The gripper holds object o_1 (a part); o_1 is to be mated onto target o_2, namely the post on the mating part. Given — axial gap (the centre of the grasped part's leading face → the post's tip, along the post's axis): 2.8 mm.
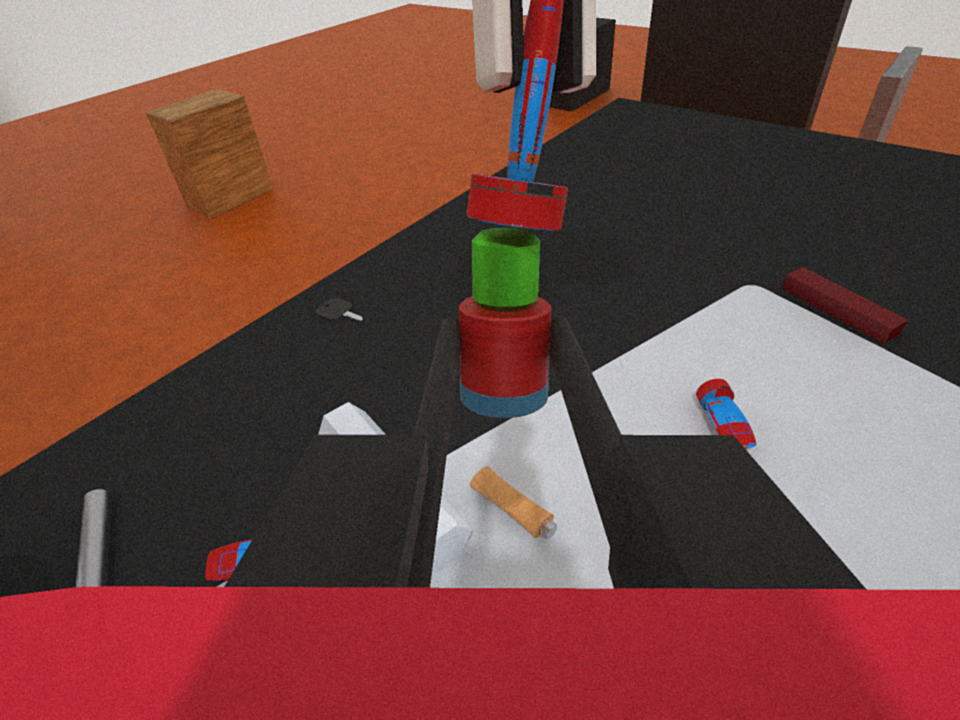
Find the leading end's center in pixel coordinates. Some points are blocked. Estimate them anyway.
[513, 222]

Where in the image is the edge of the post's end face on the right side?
[532, 232]

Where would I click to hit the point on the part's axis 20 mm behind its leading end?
[527, 130]

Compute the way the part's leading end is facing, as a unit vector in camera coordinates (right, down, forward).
[-0.13, 0.94, 0.32]

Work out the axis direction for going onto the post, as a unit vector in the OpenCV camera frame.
[0.00, 0.92, 0.39]

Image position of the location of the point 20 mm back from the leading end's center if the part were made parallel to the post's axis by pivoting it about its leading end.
[515, 129]

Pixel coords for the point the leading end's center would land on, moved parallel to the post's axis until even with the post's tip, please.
[513, 234]

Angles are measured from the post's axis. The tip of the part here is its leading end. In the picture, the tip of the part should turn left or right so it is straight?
right

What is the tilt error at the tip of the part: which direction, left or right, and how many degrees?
Left, 8°

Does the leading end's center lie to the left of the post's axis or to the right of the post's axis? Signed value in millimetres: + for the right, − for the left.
1.7

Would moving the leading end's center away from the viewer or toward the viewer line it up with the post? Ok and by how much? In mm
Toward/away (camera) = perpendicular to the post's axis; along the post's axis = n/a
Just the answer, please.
3.1 mm away

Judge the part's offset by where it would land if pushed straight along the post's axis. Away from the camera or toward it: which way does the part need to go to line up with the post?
away

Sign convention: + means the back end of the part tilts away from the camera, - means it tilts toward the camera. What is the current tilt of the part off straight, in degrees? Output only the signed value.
+5

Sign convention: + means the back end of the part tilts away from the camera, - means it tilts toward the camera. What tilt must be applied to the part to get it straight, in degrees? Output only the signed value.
-5
